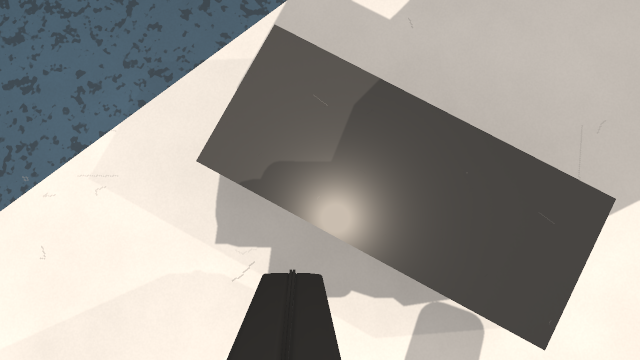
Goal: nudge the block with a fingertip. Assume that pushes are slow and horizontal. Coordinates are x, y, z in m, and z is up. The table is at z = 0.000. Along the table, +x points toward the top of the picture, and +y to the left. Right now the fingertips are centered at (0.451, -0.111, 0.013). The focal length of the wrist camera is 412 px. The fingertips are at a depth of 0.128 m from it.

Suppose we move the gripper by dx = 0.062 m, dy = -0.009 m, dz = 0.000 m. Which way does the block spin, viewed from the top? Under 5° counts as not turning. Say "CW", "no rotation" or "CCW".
CW

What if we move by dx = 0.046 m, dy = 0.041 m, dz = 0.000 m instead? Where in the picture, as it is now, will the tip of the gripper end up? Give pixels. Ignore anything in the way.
(167, 142)
